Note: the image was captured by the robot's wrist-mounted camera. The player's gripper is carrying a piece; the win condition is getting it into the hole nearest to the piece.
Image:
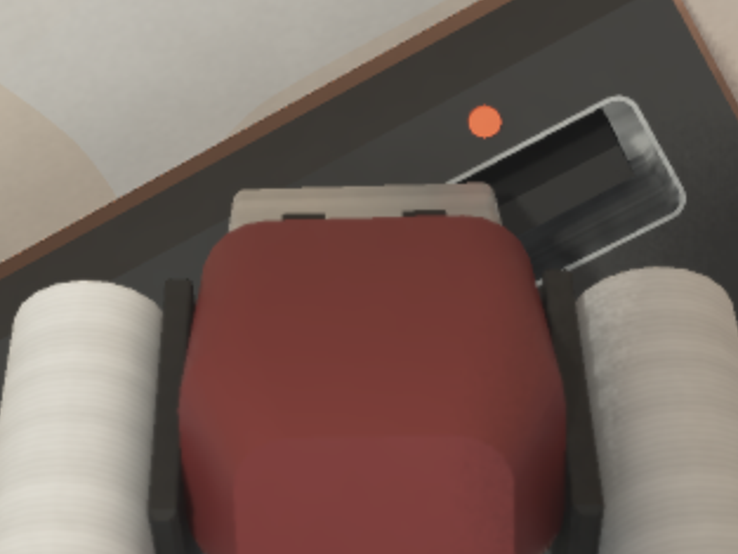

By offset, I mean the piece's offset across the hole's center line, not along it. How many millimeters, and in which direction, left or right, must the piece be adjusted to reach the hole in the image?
11.1 mm, right

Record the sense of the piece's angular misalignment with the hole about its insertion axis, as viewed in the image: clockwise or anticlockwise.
clockwise

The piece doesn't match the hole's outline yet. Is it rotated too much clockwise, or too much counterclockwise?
It's rotated too much clockwise.

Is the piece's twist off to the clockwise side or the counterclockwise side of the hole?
clockwise
